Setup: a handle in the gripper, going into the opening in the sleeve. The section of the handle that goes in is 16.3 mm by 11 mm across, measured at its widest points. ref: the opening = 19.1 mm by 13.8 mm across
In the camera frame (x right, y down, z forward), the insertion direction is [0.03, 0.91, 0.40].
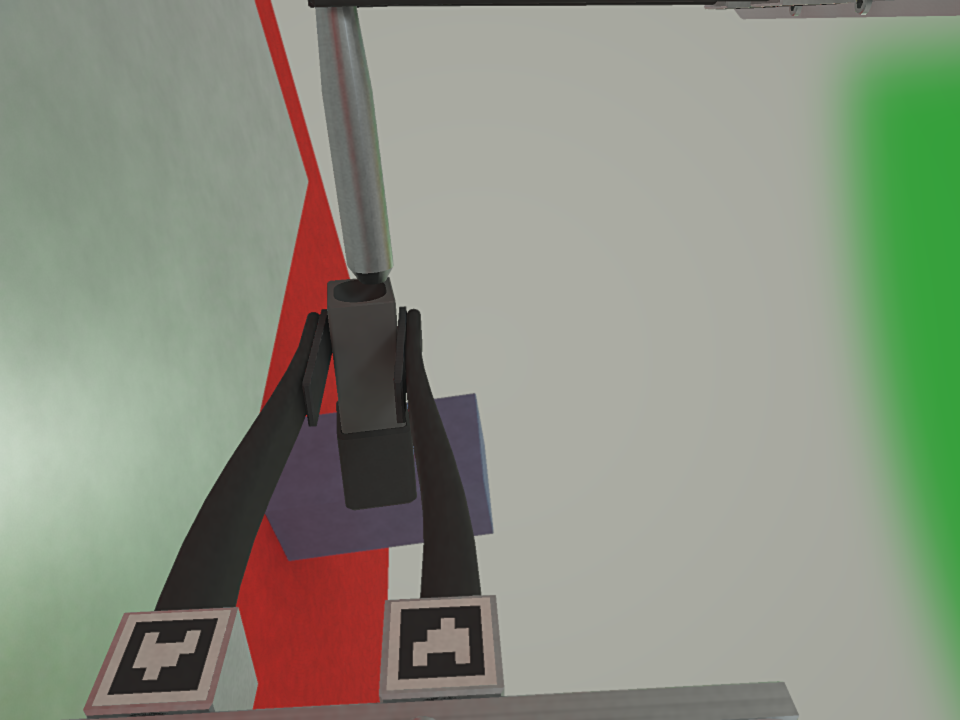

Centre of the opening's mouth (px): (359, 290)
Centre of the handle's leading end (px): (372, 279)
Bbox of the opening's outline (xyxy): [333, 279, 386, 302]
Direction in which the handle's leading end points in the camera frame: [0.08, 0.92, 0.38]
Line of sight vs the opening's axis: 72°
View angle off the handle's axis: 74°
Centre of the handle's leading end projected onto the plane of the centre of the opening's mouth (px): (372, 284)
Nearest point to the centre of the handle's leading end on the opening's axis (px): (359, 285)
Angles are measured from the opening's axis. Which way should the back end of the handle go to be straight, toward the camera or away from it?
Toward the camera, by 2°.
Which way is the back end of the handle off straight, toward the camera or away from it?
Away from the camera, by 2°.
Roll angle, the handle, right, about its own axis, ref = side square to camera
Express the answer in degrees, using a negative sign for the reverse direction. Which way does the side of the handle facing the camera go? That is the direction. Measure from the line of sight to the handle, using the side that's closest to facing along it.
14
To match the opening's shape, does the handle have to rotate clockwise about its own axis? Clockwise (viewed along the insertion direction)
Yes
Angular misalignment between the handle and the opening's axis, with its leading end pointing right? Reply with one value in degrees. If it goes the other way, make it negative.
2
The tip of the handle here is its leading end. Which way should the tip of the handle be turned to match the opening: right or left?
Left
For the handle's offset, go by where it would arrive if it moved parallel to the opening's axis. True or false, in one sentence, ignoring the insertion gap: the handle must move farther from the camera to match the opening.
False, it must not move farther from the camera.
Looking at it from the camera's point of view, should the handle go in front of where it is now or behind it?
front
